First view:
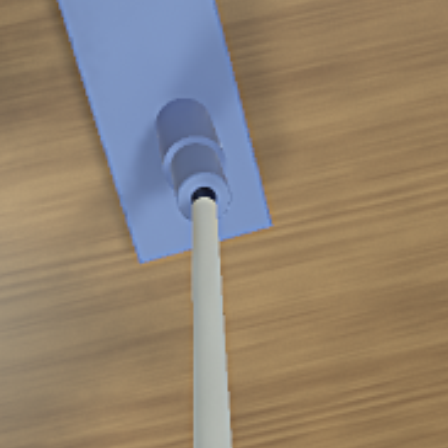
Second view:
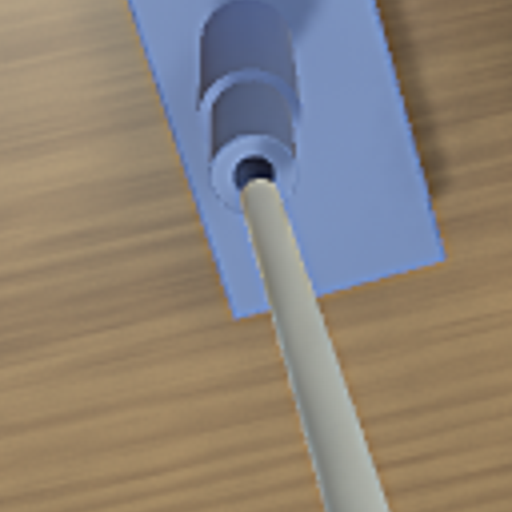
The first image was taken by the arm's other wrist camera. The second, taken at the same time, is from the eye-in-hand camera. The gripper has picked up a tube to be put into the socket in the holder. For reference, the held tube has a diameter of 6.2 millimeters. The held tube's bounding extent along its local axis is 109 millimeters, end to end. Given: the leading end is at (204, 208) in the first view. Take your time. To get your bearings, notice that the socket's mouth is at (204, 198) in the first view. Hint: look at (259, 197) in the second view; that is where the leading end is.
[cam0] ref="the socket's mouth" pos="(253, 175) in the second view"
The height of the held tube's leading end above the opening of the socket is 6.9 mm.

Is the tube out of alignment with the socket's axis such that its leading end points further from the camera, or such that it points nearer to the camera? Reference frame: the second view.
further
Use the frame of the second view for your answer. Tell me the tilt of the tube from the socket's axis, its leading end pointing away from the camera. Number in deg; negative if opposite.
3.5
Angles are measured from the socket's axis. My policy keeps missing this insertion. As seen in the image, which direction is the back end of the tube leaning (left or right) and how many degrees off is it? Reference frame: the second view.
Right, 5.5 degrees
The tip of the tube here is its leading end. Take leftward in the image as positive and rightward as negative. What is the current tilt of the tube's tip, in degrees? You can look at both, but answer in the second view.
5.5°
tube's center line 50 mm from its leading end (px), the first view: (208, 323)
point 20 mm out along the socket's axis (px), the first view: (213, 231)
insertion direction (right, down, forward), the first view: [-0.09, -0.28, 0.96]
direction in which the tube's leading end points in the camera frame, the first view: [0.00, -0.34, 0.94]
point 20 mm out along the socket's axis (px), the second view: (257, 235)
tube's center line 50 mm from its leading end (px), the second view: (308, 355)
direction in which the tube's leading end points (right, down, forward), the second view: [-0.19, -0.21, 0.96]
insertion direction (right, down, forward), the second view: [-0.09, -0.28, 0.96]
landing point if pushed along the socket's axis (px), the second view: (258, 178)
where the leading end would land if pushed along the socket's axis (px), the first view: (201, 197)
